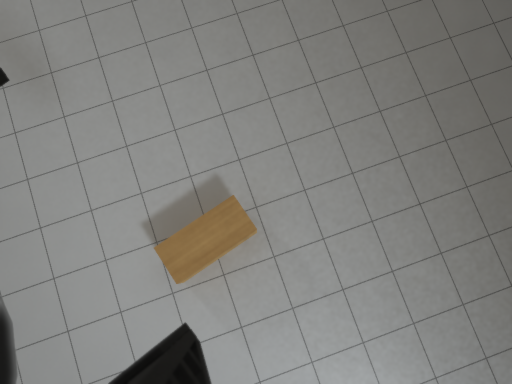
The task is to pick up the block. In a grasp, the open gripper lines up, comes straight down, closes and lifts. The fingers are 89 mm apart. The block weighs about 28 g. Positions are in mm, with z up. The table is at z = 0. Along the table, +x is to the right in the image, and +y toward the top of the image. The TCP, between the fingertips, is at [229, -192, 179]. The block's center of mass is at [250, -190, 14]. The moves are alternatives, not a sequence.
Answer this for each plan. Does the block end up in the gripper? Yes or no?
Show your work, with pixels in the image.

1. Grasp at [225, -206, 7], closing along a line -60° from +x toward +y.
Open fingertips: [142, 208] and [203, 323]
Their height above the table: 7 mm
Way in: clear.
The fingers overlap it by 21 mm from their tips.
Width at the pads: 27 mm
Once gripped, the pads press on it head-on.
Weight: about 28 g
Center of mass: [207, 239], 29 mm horizontally from the middle of where it's gripped
The pads can hold that.
Answer: Yes

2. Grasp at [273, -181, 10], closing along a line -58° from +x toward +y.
Open fingertips: [209, 173] and [277, 283]
Their height above the table: 10 mm
Way in: clear.
The fingers overlap it by 18 mm from their tips.
Width at the pads: 27 mm
Once gripped, the pads press on it head-on.
Weight: about 28 g
Center of mass: [207, 239], 27 mm horizontally from the middle of where it's gripped
The pads can hold that.
Answer: Yes

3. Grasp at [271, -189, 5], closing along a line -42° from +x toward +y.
Open fingertips: [192, 197] and [287, 283]
Their height above the table: 5 mm
Way in: clear.
The fingers overlap it by 24 mm from their tips.
Width at the pads: 33 mm
Once gripped, the pads press on it about 5° from head-on.
Weight: about 28 g
Center of mass: [207, 239], 14 mm horizontally from the middle of where it's gripped
The pads can hold that.
Answer: Yes

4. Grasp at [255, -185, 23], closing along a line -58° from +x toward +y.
Open fingertips: [179, 175] and [249, 290]
Their height above the table: 23 mm
Way in: clear.
The fingers overlap it by 5 mm from their tips.
Width at the pads: 27 mm
Once gripped, the pads press on it head-on.
Weight: about 28 g
Center of mass: [207, 239], 7 mm horizontally from the middle of where it's gripped
The pads can hold that.
Answer: Yes

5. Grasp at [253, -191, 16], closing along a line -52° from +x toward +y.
Open fingertips: [172, 189] and [252, 295]
Their height above the table: 16 mm
Way in: clear.
The fingers overlap it by 12 mm from their tips.
Width at the pads: 27 mm
Once gripped, the pads press on it head-on.
Weight: about 28 g
Center of mass: [207, 239], 2 mm horizontally from the middle of where it's gripped
The pads can hold that.
Answer: Yes
